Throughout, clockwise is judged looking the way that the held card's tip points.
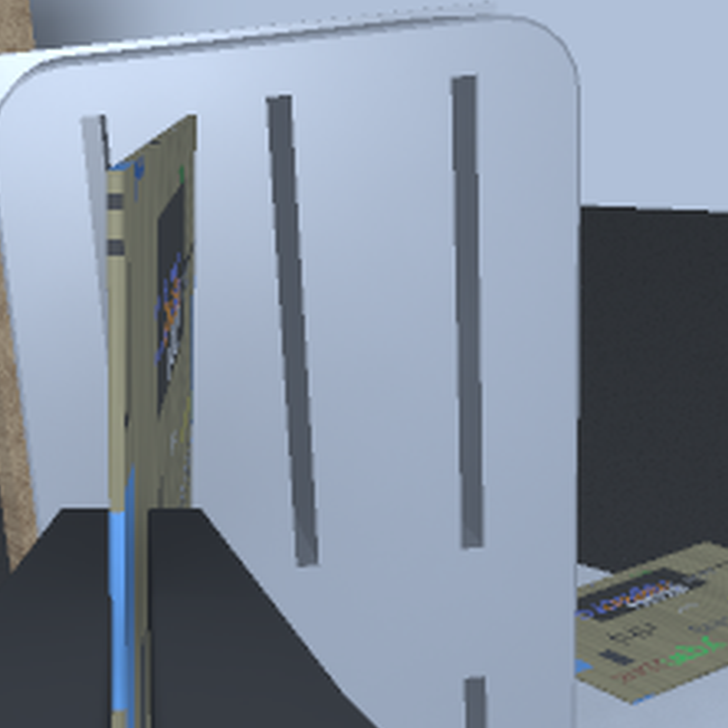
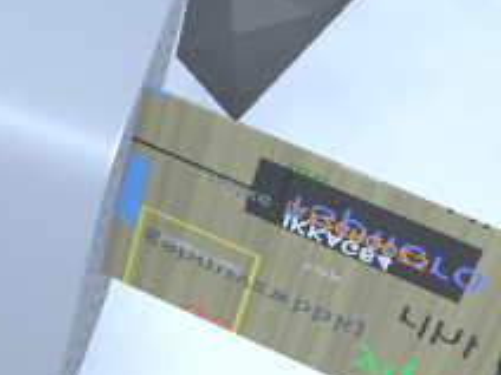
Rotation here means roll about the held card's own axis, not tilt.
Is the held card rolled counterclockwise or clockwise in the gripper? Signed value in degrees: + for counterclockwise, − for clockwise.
0
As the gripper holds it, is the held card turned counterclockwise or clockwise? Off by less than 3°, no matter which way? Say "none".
none
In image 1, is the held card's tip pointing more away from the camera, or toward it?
away
